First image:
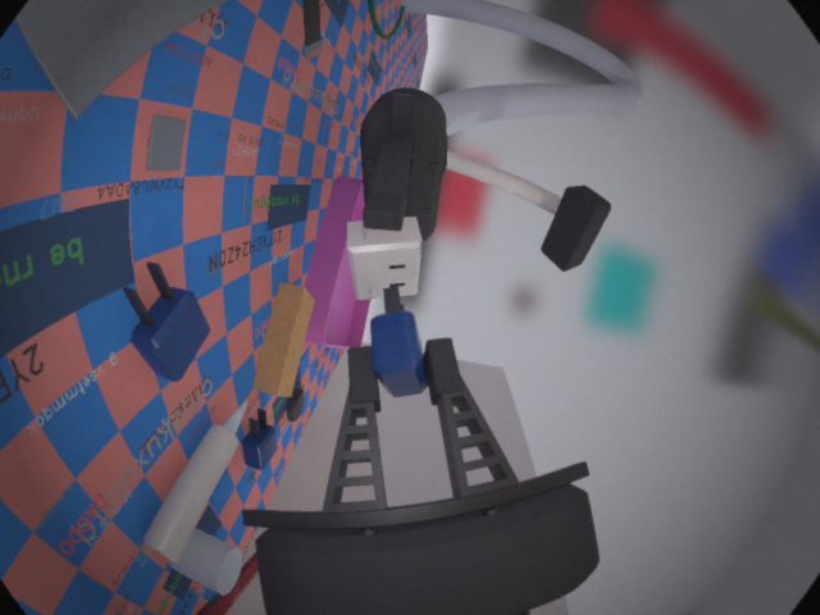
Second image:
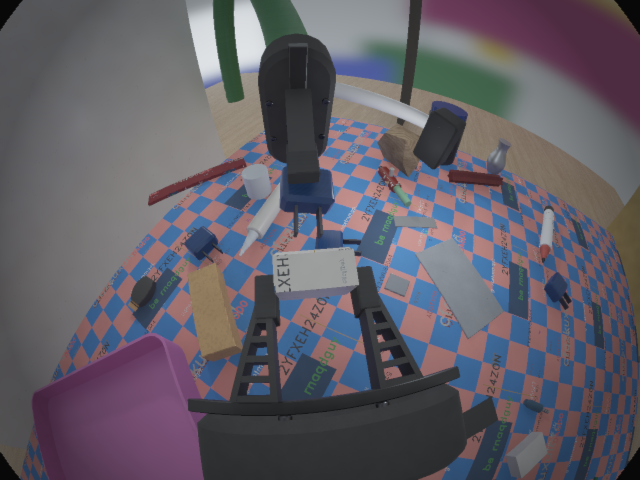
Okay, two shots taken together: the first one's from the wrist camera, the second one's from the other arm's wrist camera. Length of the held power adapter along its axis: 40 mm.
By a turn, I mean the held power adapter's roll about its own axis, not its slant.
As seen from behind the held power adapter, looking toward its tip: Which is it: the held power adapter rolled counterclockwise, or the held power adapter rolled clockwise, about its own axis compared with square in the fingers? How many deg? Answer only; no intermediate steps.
Counterclockwise, 11°
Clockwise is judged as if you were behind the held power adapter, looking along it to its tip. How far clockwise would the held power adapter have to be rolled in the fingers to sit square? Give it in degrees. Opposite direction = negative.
+11
